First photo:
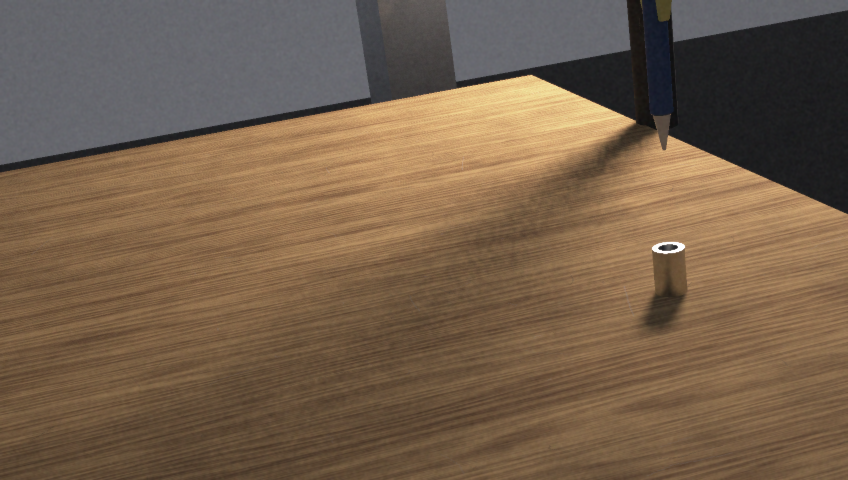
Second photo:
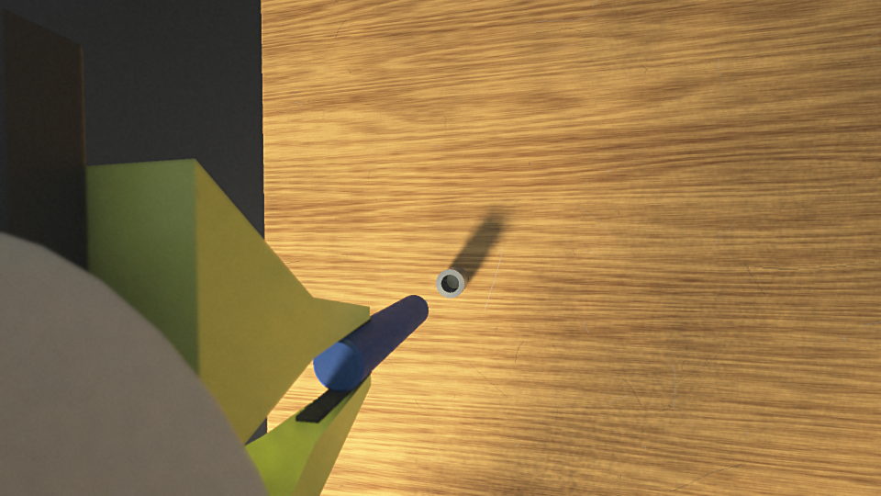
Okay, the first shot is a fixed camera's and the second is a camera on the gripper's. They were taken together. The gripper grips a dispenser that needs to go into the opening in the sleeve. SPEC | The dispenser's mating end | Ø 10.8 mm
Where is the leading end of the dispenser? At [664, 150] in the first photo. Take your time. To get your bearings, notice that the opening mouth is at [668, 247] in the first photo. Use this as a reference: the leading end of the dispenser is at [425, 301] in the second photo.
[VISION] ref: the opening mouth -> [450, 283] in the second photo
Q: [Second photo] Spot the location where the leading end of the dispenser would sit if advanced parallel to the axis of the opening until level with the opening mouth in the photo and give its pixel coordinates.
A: [445, 286]

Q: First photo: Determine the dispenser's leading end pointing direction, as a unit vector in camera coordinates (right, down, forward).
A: [0.14, 0.94, 0.32]

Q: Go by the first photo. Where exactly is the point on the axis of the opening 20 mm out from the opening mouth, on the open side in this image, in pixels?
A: [666, 217]

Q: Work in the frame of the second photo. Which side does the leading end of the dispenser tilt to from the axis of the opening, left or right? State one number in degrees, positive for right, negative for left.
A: 0

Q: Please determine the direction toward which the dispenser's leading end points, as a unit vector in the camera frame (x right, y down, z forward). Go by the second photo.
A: [0.19, -0.02, 0.98]

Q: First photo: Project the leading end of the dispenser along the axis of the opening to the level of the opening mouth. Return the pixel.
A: [670, 245]

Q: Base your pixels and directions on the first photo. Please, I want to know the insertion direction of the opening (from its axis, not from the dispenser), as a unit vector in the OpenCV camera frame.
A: [0.14, 0.94, 0.32]

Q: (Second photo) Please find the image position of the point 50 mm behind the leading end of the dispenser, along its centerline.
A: [395, 323]

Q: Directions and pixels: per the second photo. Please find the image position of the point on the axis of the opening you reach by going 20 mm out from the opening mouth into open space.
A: [445, 287]
